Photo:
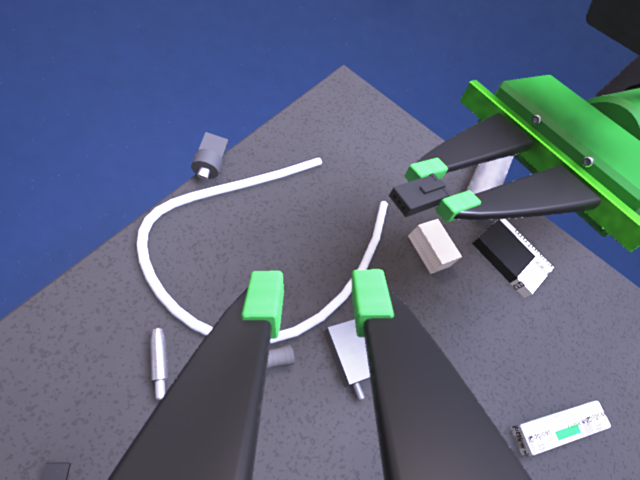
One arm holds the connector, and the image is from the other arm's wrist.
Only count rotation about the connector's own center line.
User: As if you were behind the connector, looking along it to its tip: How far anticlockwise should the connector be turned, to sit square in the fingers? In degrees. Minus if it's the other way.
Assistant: -4
